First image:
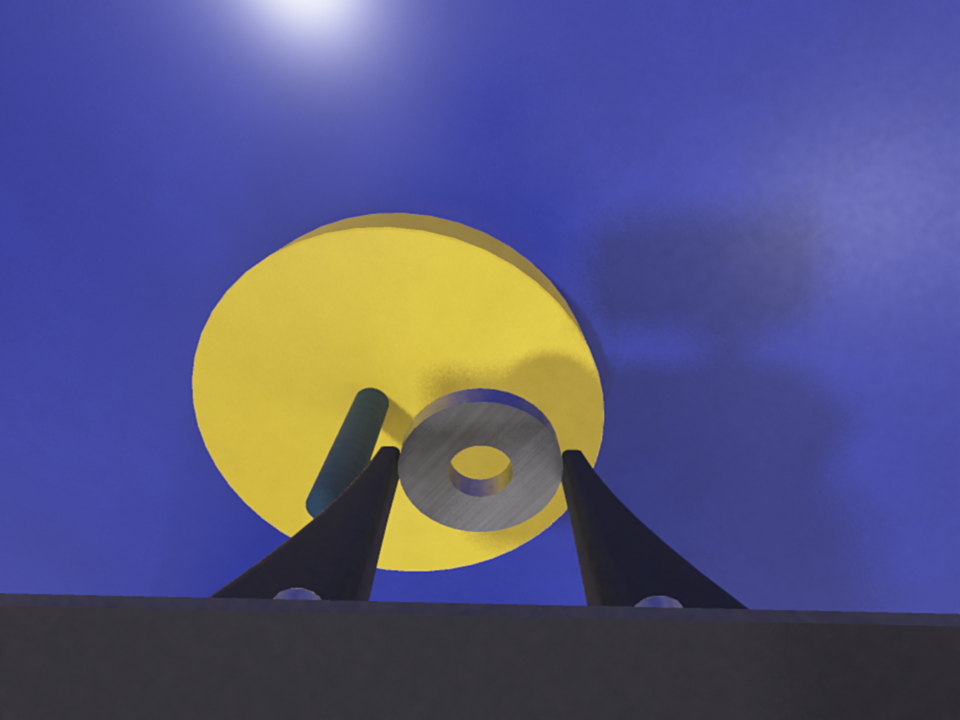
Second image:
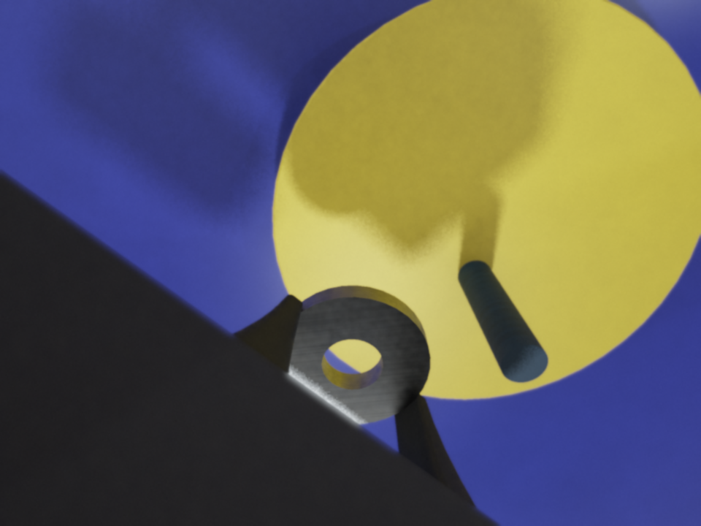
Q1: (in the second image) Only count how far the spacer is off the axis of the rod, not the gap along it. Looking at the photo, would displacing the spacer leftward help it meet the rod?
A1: No
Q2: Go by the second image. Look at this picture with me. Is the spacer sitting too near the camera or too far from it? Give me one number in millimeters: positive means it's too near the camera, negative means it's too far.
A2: +22.2 mm
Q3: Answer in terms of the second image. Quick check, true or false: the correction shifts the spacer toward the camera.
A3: False
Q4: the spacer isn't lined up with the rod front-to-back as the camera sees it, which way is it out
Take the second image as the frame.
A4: forward, toward the camera
